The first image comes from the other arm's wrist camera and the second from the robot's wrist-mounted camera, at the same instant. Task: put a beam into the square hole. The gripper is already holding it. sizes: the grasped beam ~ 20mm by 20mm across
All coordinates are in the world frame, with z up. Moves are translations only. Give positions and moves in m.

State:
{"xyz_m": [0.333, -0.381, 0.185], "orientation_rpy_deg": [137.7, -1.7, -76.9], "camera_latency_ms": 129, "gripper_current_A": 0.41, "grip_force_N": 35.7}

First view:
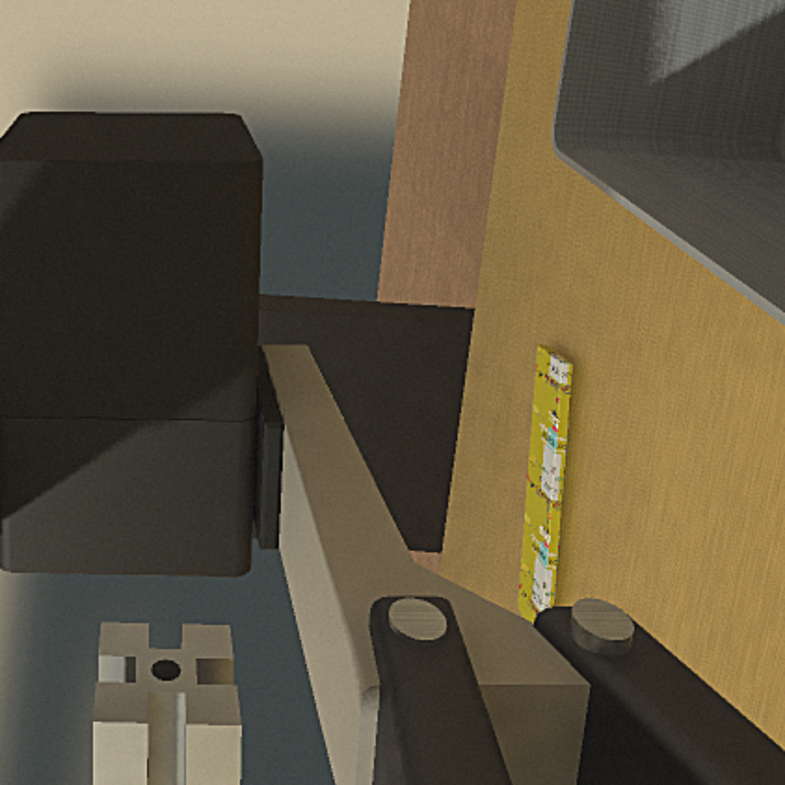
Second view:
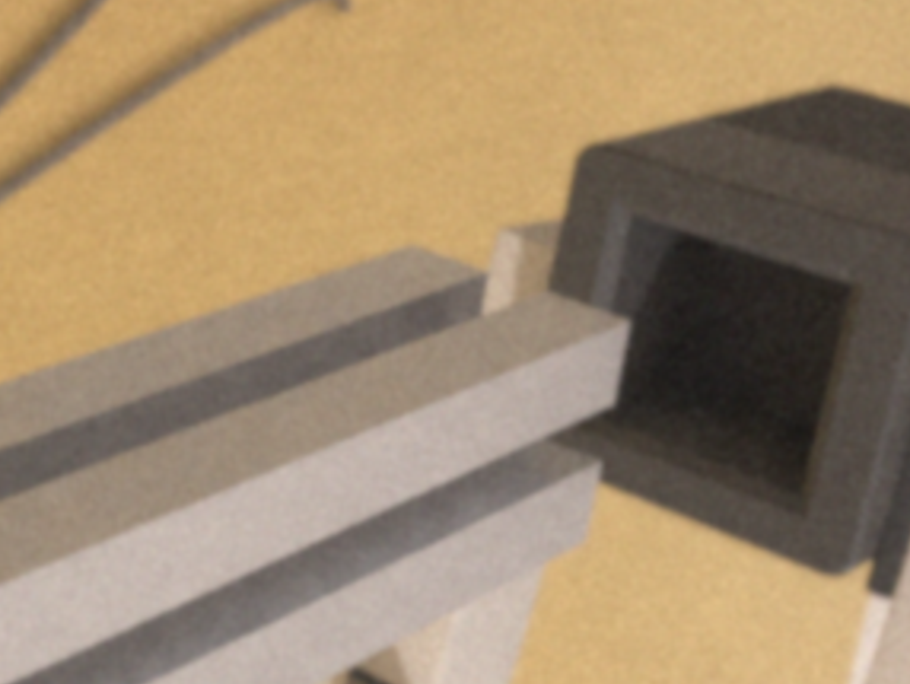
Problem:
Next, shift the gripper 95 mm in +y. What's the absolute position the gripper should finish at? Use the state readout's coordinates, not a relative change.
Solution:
[0.333, -0.286, 0.185]
